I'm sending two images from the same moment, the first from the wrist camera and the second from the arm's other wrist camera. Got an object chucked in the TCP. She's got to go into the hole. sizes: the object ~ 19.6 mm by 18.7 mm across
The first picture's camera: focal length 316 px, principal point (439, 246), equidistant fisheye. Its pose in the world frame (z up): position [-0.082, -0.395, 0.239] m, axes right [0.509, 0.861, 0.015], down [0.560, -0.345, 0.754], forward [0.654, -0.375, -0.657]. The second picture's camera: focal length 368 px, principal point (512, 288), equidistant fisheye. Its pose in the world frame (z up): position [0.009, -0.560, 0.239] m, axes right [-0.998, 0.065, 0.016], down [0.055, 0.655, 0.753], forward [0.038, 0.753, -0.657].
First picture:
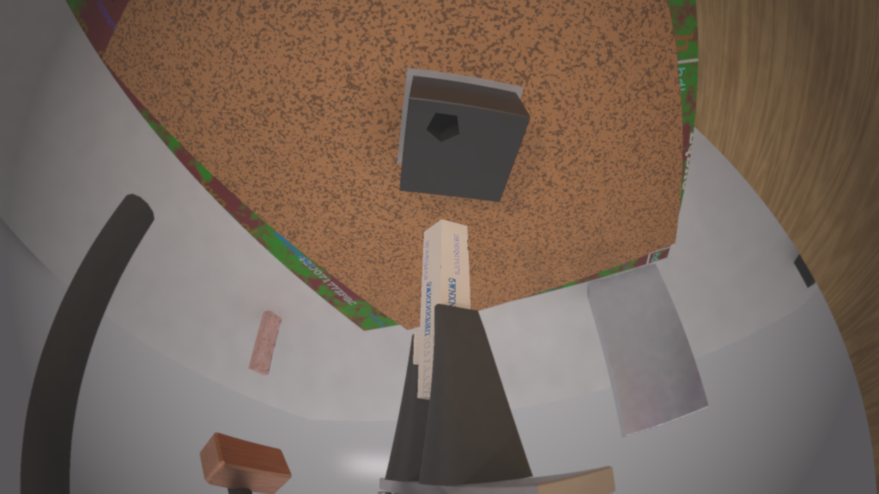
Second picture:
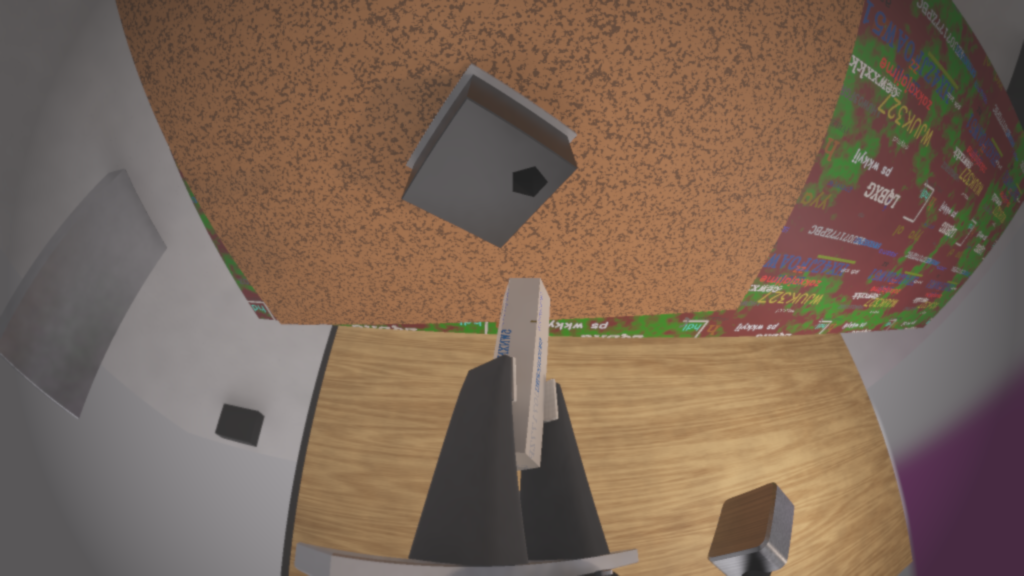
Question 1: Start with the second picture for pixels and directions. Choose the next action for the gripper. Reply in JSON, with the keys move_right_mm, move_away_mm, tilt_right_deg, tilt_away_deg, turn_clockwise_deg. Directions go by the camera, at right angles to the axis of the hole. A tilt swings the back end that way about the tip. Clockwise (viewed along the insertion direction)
{"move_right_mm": 5.1, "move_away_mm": 4.2, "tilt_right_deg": 6, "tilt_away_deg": 6, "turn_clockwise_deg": -13}
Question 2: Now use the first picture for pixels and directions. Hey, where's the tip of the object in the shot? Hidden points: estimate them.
(447, 232)
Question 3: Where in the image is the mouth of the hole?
(443, 126)
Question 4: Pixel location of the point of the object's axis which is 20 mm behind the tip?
(447, 272)
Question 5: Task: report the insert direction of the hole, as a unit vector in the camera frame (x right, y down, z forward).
[-0.02, -0.75, 0.66]
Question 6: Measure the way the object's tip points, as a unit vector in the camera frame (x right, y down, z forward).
[0.01, -0.84, 0.54]
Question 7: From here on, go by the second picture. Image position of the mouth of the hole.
(528, 182)
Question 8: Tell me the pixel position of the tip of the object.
(526, 292)
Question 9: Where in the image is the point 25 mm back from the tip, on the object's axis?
(520, 340)
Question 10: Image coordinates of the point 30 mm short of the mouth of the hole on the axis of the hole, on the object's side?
(531, 211)
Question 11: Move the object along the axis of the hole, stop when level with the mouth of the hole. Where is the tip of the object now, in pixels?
(519, 176)
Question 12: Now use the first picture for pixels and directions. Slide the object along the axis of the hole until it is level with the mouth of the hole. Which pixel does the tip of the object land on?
(442, 135)
